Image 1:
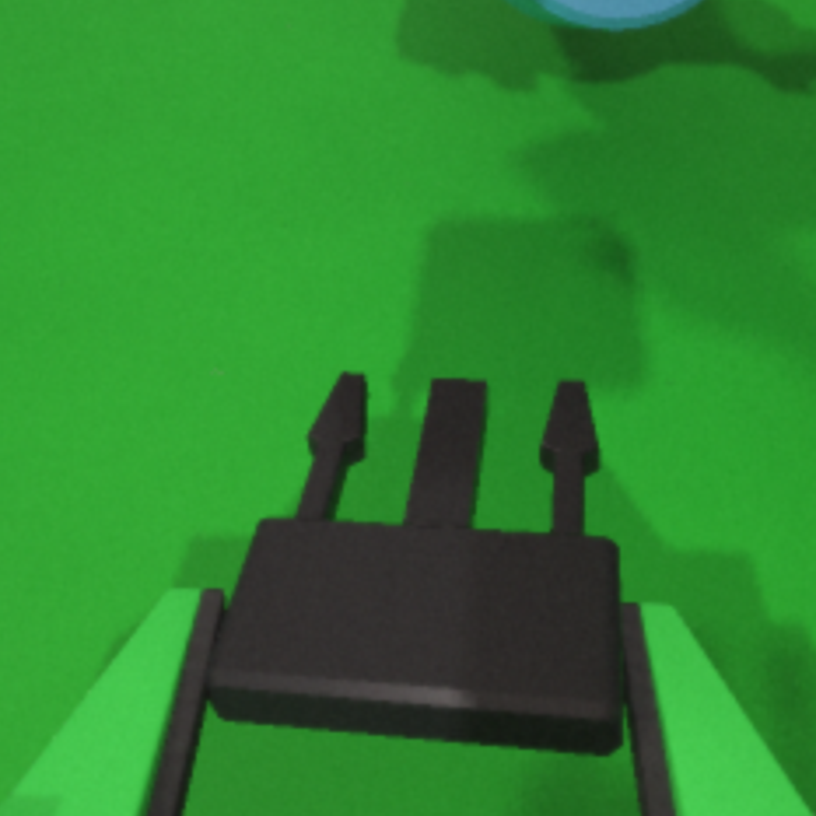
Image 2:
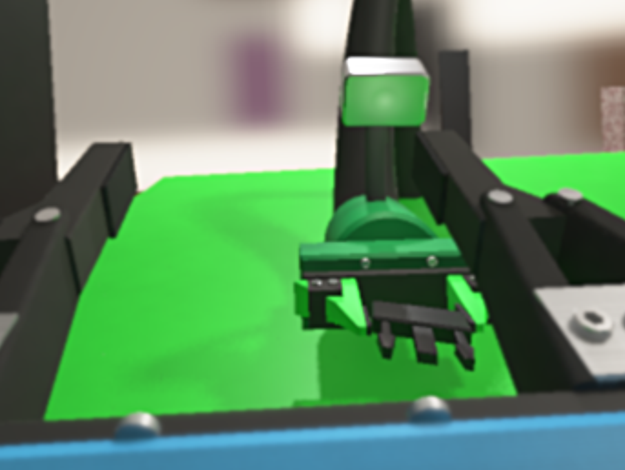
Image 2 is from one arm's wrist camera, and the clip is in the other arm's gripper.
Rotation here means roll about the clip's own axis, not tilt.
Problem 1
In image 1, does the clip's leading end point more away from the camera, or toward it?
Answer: away
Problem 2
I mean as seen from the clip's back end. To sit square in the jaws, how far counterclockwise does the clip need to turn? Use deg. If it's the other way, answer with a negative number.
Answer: -6.5
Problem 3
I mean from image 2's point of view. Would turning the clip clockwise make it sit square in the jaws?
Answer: no
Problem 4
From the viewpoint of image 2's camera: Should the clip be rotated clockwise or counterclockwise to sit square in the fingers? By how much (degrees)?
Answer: counterclockwise, 6.5°
